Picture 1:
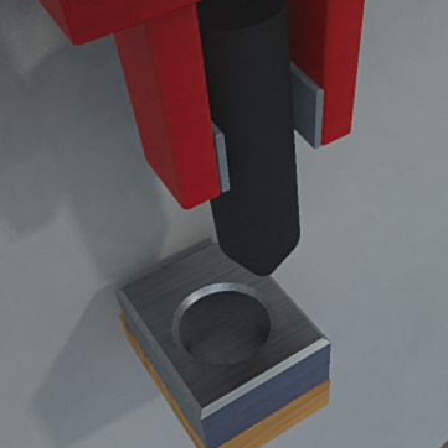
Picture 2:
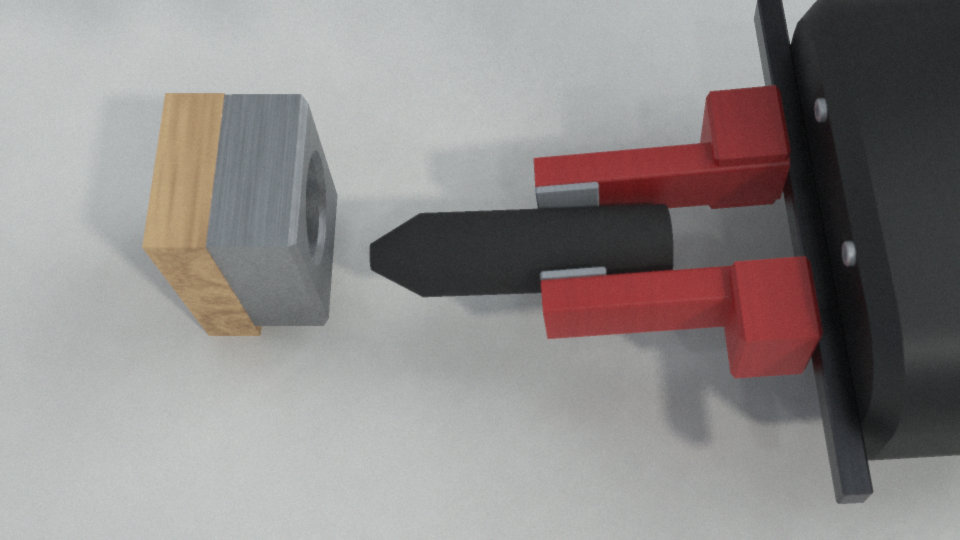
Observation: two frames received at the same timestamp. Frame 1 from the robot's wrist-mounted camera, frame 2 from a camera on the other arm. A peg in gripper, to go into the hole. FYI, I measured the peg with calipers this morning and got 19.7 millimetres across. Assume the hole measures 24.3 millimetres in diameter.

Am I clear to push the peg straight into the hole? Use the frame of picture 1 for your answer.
No. Tilt the peg's rear end 2 deg to the right, pivoting on its tip. Move the peg 12 mm to the left and 6 mm toward the viewer. Then push it straight in.
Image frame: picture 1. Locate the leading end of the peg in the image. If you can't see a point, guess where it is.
(263, 266)
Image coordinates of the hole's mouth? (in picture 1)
(224, 322)
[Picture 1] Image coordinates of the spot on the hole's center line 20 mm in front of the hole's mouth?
(215, 271)
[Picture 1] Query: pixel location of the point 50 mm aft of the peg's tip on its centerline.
(240, 96)
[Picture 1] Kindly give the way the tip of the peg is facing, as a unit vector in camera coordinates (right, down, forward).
[0.06, 0.64, 0.77]
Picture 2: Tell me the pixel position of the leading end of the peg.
(370, 257)
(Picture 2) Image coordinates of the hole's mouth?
(316, 208)
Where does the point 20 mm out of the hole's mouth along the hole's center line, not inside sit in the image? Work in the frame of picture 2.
(400, 207)
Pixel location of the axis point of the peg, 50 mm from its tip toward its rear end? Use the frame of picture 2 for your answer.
(585, 249)
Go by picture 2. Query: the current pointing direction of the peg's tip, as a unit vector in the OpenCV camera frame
[-1.00, 0.04, 0.00]
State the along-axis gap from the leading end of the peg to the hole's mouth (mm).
14 mm
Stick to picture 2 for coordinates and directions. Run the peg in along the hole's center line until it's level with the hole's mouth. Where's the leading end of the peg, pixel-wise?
(312, 257)
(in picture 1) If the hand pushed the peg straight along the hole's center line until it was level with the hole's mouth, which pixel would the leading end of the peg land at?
(266, 300)
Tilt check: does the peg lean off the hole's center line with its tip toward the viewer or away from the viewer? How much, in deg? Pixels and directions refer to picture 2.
Toward, 1 deg
